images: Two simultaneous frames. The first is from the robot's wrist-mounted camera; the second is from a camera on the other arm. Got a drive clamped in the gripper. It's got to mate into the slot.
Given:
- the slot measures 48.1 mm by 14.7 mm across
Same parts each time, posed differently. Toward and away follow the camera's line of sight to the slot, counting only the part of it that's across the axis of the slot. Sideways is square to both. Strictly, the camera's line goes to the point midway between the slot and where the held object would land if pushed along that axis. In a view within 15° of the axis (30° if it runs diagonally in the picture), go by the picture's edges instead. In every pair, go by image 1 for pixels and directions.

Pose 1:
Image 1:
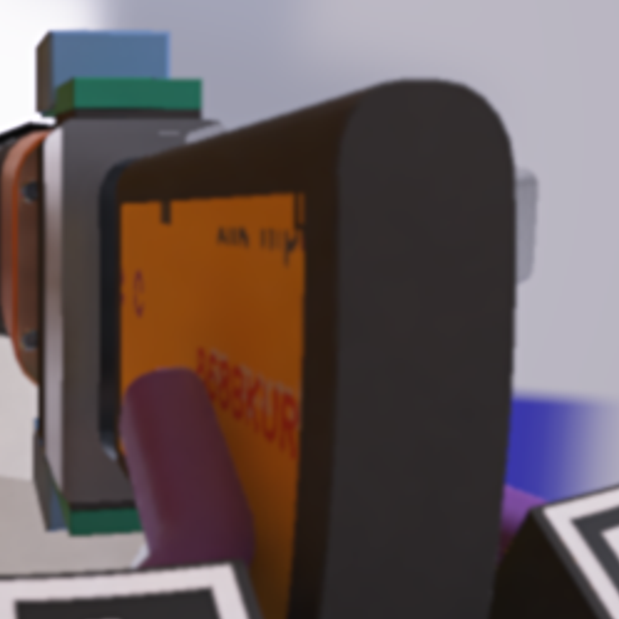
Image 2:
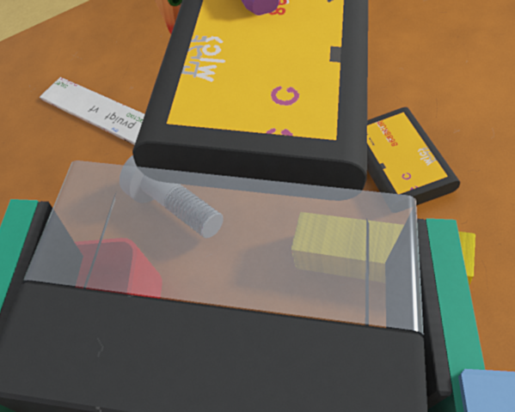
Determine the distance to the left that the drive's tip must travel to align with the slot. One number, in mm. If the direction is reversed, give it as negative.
0
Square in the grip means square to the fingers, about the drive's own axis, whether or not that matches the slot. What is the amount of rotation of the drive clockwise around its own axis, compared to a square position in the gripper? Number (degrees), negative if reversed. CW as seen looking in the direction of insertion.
0.0
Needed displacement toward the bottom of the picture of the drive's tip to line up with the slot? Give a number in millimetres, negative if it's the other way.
0
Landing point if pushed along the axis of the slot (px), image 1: (146, 314)

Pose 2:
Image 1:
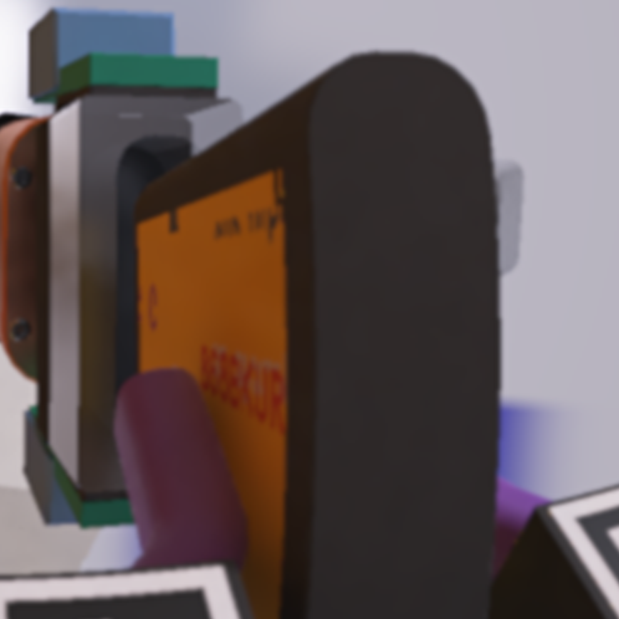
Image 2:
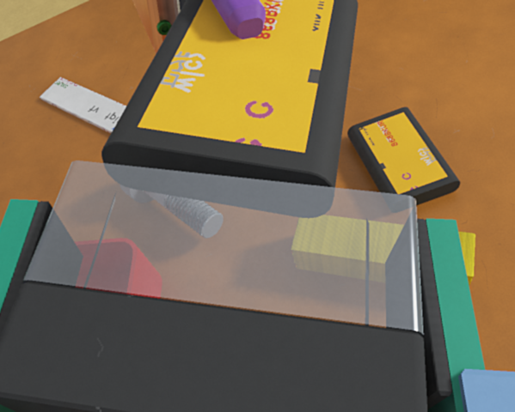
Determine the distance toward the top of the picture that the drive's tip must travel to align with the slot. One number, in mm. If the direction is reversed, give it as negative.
6
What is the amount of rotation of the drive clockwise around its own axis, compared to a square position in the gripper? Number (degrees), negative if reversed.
0.0
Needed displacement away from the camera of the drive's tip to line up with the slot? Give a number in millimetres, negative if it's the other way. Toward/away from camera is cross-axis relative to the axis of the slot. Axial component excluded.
-3
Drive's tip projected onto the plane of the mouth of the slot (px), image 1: (166, 336)

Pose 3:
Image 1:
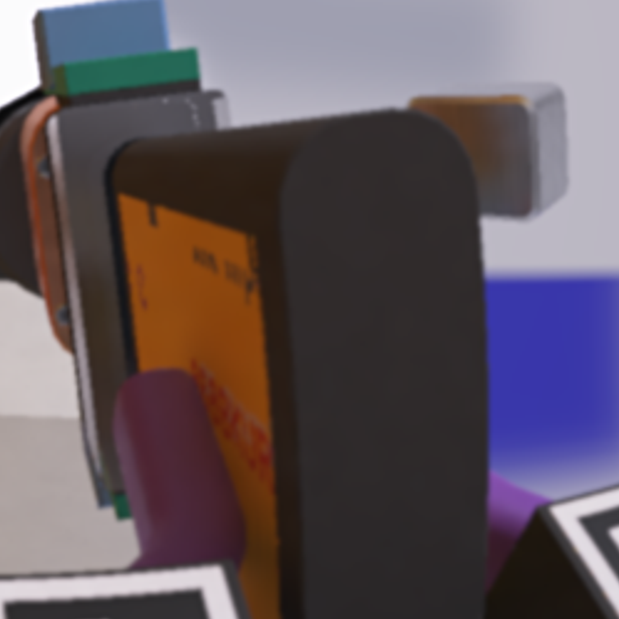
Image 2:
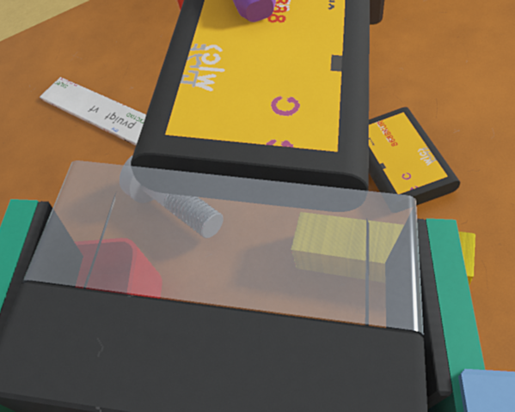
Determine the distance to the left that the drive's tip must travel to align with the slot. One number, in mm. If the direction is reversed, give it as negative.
0
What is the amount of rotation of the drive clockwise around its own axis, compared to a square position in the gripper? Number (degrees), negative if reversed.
-7.5
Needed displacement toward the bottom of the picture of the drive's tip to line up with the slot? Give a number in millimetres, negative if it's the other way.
0
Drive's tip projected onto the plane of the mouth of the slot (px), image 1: (166, 294)
